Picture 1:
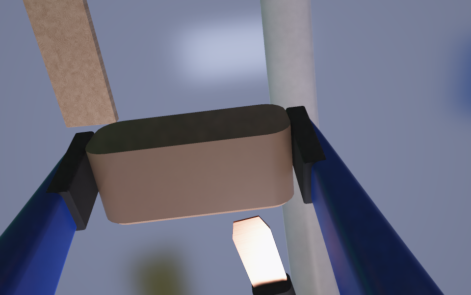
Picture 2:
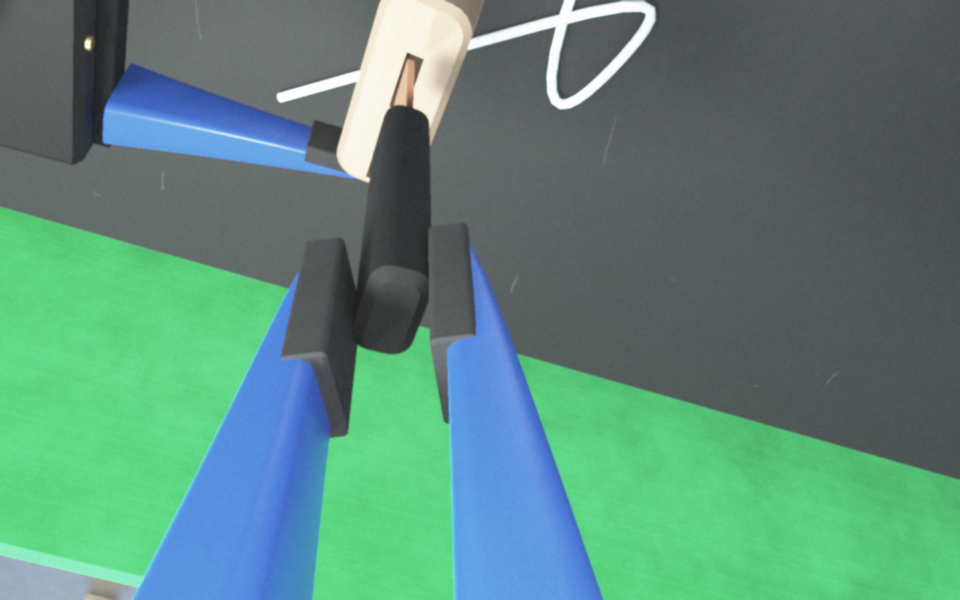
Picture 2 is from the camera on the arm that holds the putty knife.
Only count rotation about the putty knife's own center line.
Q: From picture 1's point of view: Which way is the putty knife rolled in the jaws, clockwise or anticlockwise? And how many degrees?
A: anticlockwise, 25 degrees
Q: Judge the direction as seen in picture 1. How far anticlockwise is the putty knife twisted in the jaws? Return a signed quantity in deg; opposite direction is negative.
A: +25
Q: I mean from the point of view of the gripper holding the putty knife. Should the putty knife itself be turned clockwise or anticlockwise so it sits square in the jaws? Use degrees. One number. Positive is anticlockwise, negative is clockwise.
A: +25
